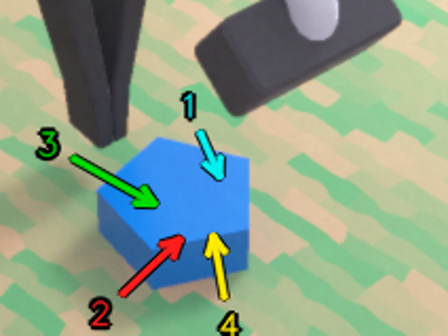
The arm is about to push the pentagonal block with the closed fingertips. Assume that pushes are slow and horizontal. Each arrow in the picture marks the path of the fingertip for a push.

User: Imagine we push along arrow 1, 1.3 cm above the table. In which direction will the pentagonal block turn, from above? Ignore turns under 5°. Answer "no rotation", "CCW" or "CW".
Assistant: CW

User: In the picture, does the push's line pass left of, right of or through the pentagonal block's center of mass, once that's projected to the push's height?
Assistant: Right of it

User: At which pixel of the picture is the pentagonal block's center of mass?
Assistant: (181, 212)

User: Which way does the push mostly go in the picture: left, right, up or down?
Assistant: down

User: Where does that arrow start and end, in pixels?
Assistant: From (200, 133) to (219, 176)
